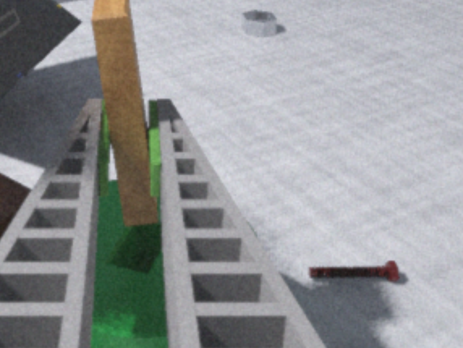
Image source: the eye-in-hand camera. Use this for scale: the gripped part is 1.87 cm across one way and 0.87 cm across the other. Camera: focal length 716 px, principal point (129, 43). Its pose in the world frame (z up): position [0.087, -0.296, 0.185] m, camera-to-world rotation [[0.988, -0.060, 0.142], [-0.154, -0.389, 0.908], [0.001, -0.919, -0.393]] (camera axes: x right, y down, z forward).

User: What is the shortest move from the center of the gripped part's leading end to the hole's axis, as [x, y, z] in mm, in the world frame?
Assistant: [0.4, 0.8, 0.0]
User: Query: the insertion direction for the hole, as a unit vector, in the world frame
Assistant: [0.00, 0.00, -1.00]
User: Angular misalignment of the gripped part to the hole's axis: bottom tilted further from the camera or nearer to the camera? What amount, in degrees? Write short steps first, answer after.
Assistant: Bottom at (141, 206)
50 mm back along its center line: (115, 35)
If it were straight, that would be at (142, 37)
The difference has a component of 3.3 px further from the camera
At about 1.56 px/mm, that's 3.3 / 1.56 = 2.1 mm
Its top leans asin(2.1 / 50) = 2° that way, so its bottom points nearer to the camera
Final answer: 2 degrees nearer
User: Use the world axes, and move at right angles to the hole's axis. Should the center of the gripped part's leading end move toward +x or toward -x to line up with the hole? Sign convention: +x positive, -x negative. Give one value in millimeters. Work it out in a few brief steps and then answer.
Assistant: Move to the right ≈ 0.3 mm, along [0.98, -0.18, 0.00]
Move further from the camera ≈ 0.9 mm, along [0.18, 0.98, 0.00]
x: 0.3 × 0.98 + 0.9 × 0.18 = 0.5 mm
Final answer: +0.5
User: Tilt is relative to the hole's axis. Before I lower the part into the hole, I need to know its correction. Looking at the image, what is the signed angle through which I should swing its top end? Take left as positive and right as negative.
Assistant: -8°
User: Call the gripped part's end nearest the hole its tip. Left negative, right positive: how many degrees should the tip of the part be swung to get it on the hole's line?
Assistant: -8°
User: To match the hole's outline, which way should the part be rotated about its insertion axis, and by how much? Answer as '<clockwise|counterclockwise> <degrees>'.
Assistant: clockwise 22
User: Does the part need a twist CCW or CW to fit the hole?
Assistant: It needs a 22° twist CW.
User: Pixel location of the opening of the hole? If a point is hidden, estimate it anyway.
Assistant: (142, 242)
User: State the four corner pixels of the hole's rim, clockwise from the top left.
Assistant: (137, 216), (172, 225), (147, 271), (109, 261)
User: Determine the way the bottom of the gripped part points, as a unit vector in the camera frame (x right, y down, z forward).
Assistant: [0.14, 0.93, 0.35]
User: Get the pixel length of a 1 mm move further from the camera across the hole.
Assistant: 2.3
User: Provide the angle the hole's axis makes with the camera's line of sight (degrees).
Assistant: 51
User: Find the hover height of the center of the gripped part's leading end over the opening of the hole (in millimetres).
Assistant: 12.8
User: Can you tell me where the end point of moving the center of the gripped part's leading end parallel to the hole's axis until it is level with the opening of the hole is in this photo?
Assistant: (141, 244)
